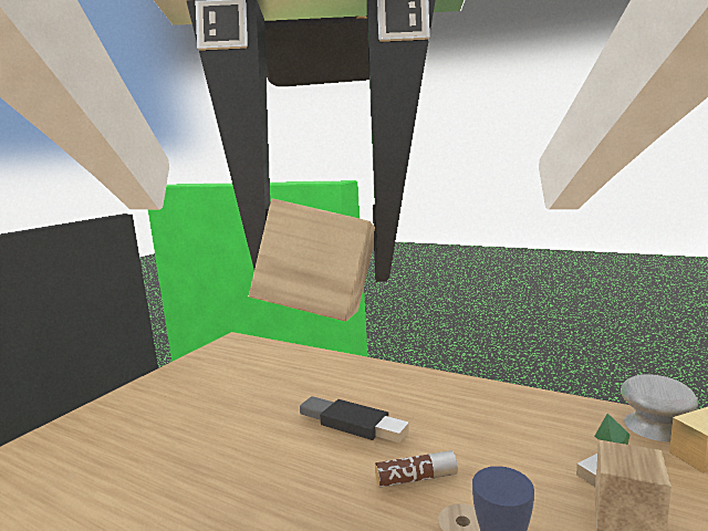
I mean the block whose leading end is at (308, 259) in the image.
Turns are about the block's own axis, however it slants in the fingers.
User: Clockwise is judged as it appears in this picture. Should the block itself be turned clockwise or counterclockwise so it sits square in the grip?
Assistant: Counterclockwise
